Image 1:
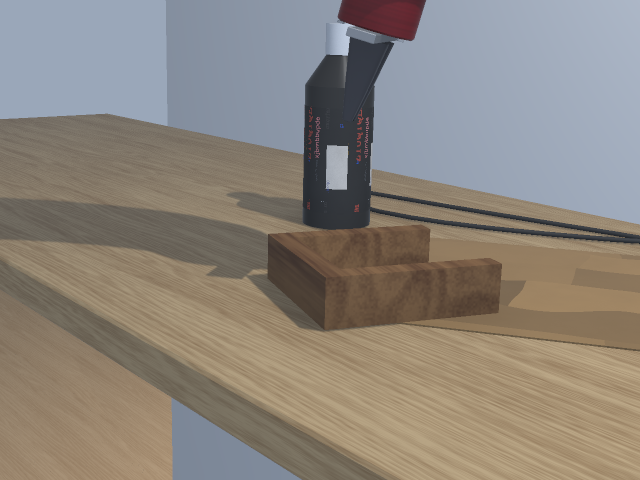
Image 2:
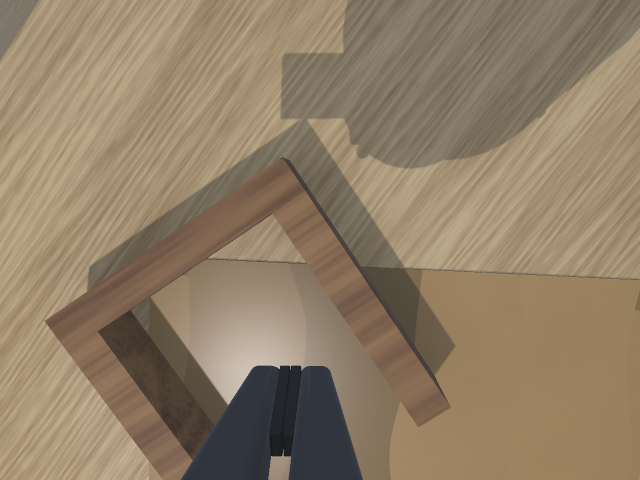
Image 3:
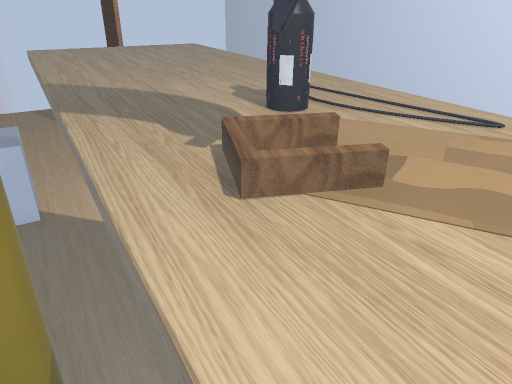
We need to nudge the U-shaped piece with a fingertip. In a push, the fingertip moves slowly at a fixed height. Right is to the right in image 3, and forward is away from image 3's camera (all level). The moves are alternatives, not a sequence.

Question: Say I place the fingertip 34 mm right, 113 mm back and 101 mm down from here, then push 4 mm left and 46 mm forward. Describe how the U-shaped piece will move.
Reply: It slides, and turns counterclockwise by about 10° (seen from above).

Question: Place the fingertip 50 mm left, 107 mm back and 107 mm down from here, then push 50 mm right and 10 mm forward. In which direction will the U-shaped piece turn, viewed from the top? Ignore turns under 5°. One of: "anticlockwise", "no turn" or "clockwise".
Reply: anticlockwise

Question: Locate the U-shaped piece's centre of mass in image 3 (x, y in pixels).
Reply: [280, 149]

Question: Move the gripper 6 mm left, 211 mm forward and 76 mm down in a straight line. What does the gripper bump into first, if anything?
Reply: The bottle

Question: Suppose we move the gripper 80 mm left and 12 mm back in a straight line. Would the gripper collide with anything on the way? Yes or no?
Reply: No

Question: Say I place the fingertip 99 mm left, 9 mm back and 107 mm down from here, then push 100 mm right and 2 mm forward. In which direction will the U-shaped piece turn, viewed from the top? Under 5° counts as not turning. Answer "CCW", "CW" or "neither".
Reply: CW

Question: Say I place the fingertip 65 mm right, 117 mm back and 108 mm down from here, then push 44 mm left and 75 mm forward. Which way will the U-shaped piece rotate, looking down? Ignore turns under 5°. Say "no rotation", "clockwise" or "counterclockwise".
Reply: counterclockwise

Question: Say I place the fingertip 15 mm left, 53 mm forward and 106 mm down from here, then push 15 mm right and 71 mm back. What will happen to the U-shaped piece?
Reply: It slides along with almost no turn.

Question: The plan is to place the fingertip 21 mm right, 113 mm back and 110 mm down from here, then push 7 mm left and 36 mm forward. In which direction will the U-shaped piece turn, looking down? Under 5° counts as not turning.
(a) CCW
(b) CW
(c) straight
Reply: c
